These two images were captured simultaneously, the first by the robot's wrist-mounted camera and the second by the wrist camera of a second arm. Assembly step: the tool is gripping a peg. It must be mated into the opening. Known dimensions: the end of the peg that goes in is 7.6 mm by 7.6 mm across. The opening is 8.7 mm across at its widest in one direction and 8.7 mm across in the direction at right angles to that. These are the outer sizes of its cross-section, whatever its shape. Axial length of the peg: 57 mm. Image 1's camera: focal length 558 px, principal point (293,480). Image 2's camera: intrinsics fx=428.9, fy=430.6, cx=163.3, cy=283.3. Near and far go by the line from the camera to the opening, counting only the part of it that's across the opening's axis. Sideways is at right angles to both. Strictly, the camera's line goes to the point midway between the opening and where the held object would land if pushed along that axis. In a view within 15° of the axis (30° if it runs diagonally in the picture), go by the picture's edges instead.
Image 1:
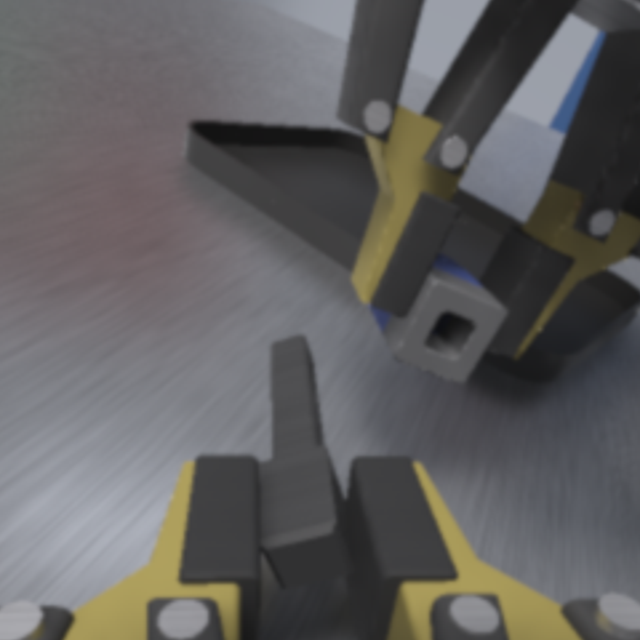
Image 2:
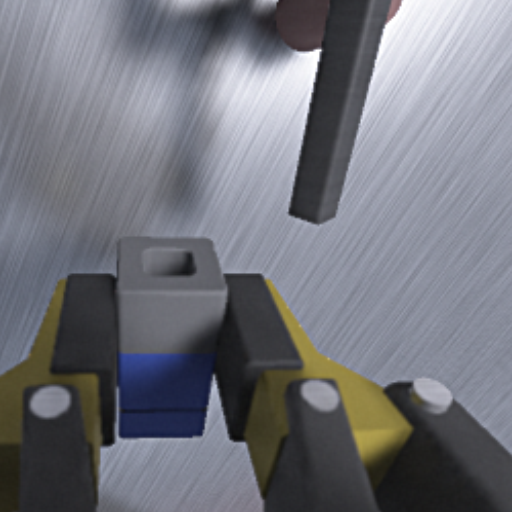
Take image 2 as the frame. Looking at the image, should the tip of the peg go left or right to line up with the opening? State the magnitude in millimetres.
25 mm left

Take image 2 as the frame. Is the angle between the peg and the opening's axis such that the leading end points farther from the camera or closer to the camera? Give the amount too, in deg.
4 degrees closer

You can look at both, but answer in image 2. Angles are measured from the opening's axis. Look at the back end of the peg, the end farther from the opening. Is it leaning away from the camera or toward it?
Away

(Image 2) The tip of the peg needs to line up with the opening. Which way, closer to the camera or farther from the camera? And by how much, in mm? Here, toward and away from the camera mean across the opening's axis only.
23 mm closer

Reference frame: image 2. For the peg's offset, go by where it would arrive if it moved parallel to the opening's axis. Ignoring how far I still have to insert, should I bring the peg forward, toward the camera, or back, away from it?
I should bring it forward.

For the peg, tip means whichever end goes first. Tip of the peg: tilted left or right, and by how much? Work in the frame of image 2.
Right by 2°

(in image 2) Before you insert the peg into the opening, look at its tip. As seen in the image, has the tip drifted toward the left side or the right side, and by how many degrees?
The right side, 2 degrees

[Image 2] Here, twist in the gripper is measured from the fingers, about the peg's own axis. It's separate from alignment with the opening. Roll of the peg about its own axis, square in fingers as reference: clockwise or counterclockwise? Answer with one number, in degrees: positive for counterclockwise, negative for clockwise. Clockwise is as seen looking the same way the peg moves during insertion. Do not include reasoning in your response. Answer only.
+21

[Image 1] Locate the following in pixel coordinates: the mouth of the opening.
(450,335)

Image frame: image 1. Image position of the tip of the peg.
(292,353)

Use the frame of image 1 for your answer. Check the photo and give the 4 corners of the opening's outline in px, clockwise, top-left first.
(443,309), (478,324), (456,360), (422,347)

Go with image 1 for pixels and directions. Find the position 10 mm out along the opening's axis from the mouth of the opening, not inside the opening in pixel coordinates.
(464,355)

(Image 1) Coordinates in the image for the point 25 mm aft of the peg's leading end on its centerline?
(297,423)

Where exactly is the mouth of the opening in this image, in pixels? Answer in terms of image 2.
(169,261)

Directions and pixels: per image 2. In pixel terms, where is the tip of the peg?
(311,215)

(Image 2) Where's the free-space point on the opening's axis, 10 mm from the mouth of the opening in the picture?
(172,209)

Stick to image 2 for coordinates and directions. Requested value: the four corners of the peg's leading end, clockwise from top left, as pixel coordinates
(285,214), (304,206), (337,217), (318,226)

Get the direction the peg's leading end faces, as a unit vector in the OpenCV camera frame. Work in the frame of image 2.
[-0.04, 0.86, 0.51]

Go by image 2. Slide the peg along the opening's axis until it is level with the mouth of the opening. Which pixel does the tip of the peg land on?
(308,226)

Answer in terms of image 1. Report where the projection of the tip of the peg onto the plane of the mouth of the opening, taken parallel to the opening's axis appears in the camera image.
(291,349)
